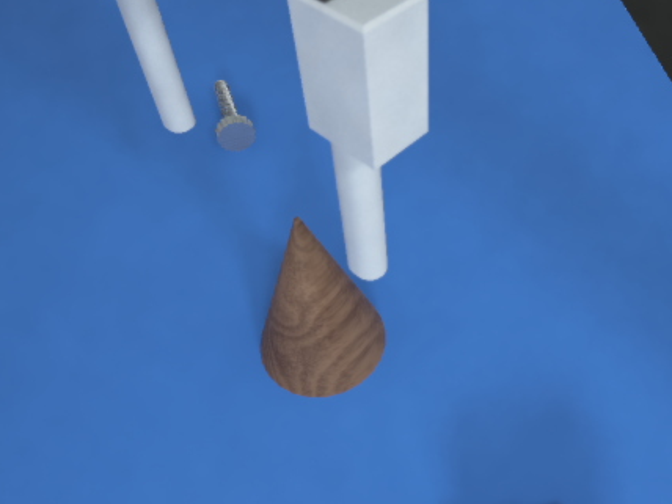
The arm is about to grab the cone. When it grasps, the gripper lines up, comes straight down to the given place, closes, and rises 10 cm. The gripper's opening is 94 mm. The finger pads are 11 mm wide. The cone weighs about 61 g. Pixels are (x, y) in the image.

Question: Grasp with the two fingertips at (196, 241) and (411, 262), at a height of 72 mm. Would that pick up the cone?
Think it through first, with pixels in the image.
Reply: Way in: clear.
The fingers overlap it by 20 mm from their tips.
Width at the pads: 14 mm
Once gripped, the pads press on it about 20° from head-on.
Weight: about 61 g
Center of mass: (317, 313), 1 mm horizontally from the middle of where it's gripped
The pads can hold that.
Answer: Yes.
